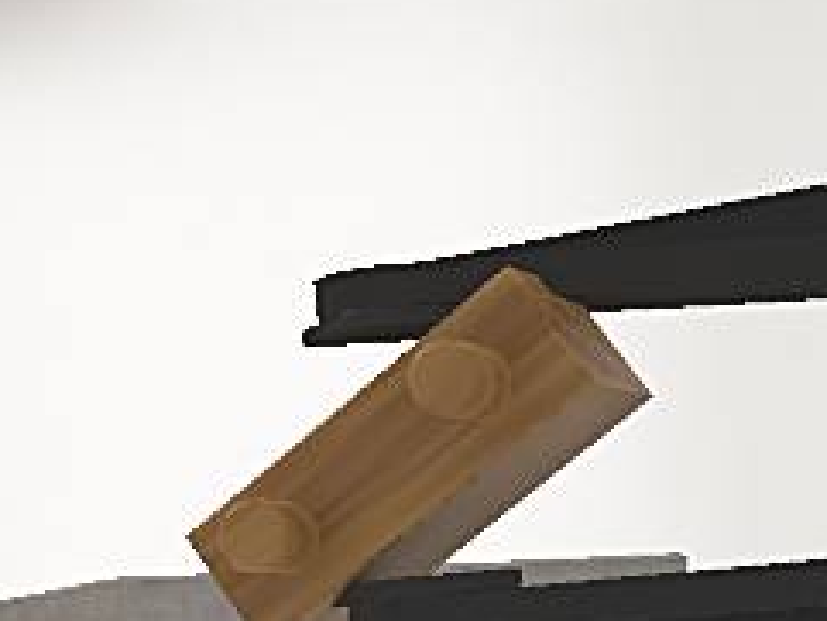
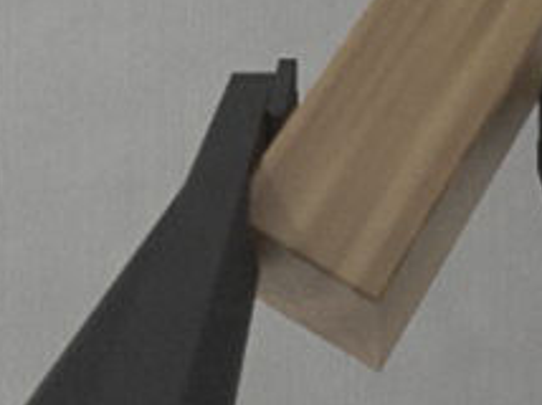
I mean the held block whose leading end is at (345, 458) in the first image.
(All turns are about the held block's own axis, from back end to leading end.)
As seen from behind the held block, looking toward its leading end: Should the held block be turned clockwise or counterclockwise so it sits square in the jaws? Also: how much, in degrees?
31° counterclockwise
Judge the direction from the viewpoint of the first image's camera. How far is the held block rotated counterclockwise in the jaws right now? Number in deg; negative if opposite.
31
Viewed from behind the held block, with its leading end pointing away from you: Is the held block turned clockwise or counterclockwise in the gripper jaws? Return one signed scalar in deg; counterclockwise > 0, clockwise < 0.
-31
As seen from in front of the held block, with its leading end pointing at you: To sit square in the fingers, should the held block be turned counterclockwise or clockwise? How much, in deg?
31° clockwise
